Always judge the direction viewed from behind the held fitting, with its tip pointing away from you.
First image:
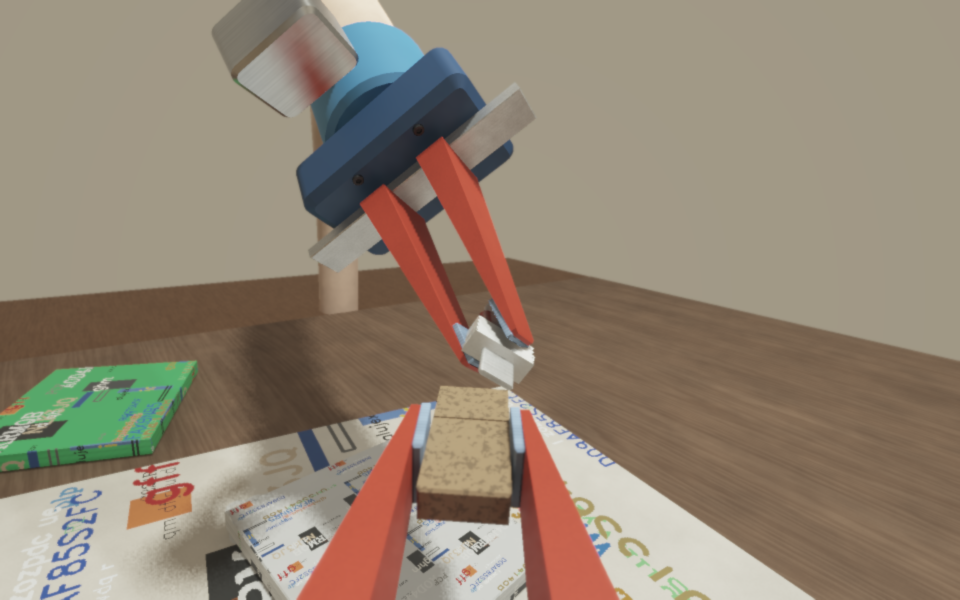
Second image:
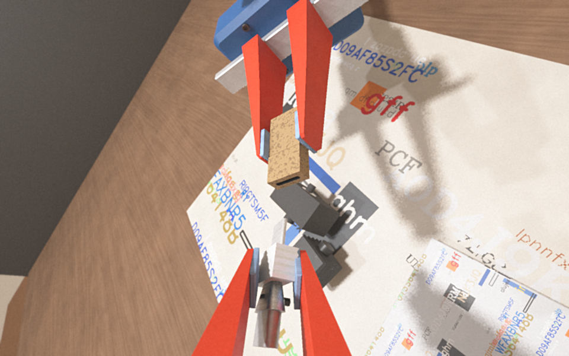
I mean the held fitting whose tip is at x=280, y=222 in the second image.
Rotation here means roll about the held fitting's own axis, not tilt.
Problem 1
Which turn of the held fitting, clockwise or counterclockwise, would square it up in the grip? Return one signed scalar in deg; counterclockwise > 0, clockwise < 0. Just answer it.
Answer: 21
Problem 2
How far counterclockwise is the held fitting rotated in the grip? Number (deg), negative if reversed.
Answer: -21
